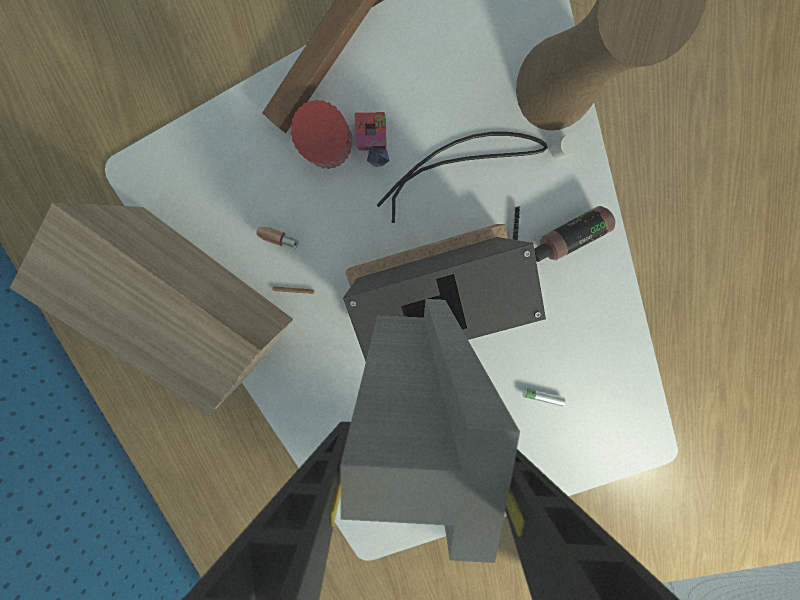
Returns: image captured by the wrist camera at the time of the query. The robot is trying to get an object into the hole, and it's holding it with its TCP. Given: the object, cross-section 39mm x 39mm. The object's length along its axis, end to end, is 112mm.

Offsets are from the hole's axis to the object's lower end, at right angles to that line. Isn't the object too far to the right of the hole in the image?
No
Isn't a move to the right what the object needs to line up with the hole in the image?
Yes
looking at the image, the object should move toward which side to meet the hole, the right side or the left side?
the right side
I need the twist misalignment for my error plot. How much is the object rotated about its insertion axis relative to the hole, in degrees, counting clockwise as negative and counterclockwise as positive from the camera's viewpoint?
-19°
